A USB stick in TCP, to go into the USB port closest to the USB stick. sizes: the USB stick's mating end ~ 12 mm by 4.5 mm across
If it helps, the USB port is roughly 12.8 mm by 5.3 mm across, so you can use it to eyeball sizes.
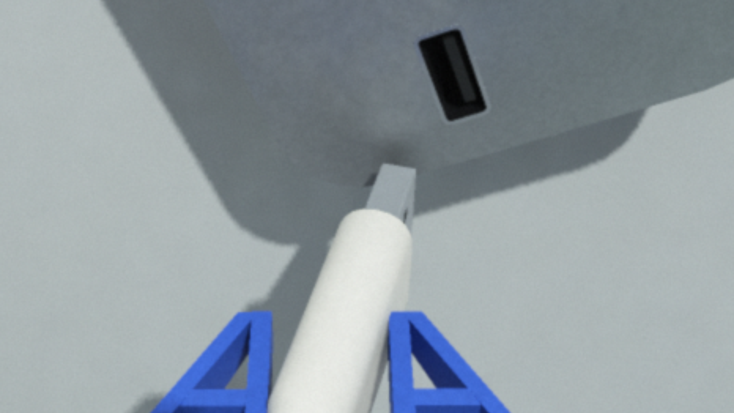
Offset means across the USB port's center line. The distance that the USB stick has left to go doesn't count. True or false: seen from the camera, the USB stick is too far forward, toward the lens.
False

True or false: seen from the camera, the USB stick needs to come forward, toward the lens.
True

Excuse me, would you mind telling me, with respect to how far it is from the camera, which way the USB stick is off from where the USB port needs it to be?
Too far from the camera

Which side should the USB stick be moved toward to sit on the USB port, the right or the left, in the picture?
right

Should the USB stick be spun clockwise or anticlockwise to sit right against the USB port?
anticlockwise

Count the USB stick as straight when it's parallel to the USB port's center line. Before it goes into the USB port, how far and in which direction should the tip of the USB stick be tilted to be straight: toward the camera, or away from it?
3° toward the camera

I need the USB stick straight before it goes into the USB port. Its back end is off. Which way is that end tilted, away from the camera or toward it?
Toward the camera.

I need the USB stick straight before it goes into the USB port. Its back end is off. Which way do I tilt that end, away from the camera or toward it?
Away from the camera.

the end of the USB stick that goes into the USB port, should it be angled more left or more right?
left

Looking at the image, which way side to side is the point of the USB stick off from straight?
Right
